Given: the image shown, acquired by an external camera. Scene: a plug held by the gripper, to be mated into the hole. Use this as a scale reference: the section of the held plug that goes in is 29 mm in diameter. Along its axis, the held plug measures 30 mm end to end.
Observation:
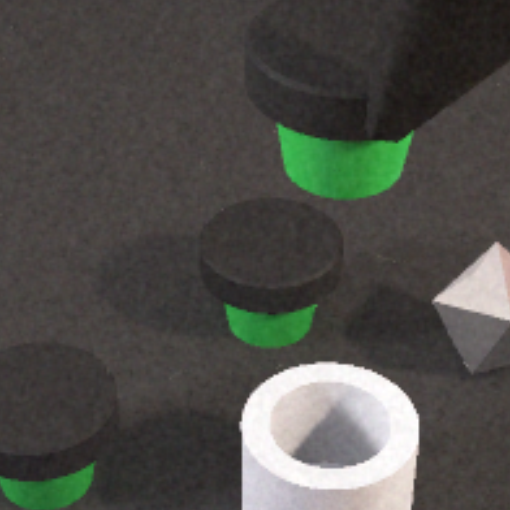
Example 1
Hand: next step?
It's lined up and straight, so slide it straight in.
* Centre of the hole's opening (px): [330, 423]
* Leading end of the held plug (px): [343, 163]
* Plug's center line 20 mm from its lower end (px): [347, 80]
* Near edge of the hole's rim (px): [327, 468]
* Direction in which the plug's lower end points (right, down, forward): [0.01, 0.73, 0.68]
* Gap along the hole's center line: 76 mm
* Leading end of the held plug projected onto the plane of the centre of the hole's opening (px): [329, 423]
